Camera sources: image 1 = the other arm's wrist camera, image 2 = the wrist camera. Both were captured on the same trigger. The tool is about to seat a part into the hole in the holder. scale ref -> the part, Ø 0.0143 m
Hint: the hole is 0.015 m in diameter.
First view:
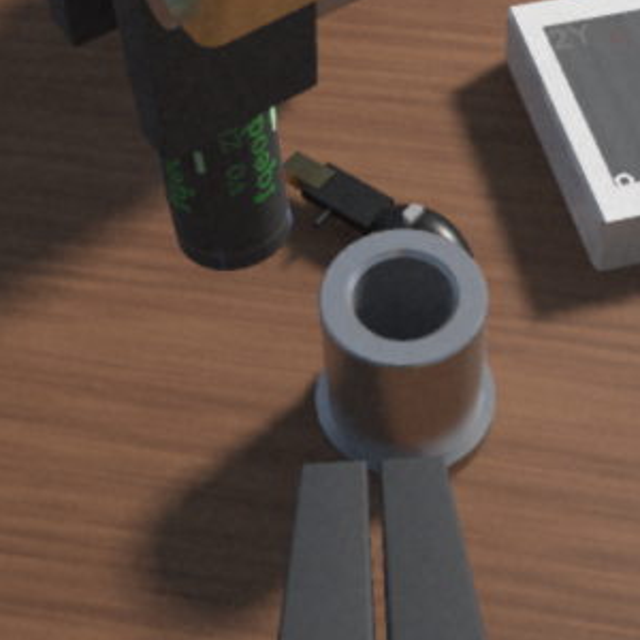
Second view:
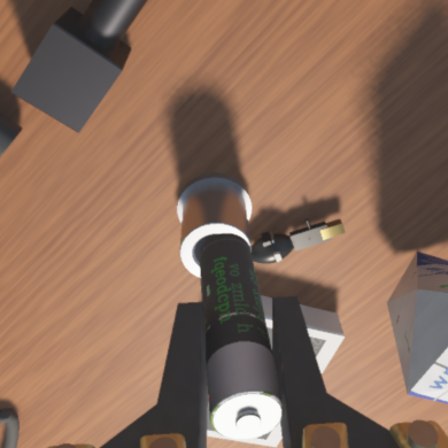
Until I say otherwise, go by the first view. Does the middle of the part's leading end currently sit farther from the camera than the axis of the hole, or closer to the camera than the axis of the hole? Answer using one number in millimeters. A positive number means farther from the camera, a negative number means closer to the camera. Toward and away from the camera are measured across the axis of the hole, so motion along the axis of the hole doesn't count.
-8
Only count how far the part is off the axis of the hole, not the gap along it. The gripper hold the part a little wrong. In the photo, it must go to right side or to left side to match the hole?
Right side
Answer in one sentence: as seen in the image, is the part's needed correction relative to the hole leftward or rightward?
Its needed correction is rightward.
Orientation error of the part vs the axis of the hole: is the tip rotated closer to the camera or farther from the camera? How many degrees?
closer, 3 deg
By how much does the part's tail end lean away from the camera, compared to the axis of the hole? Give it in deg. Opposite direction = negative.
3
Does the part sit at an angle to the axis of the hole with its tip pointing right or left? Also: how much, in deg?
right, 1 deg
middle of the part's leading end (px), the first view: [234, 228]
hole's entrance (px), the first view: [402, 294]
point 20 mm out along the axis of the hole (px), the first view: [400, 207]
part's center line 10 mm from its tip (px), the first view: [223, 173]
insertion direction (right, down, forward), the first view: [0.02, 0.69, 0.72]
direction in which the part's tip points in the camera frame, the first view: [0.05, 0.72, 0.69]
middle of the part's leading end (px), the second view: [224, 253]
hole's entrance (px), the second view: [215, 252]
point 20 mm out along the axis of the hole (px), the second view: [217, 293]
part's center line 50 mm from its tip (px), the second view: [247, 417]
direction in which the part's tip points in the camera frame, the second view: [-0.13, -0.47, 0.87]
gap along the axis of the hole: 30 mm
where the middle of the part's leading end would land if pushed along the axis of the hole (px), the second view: [221, 195]
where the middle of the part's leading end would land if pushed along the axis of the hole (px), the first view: [256, 359]
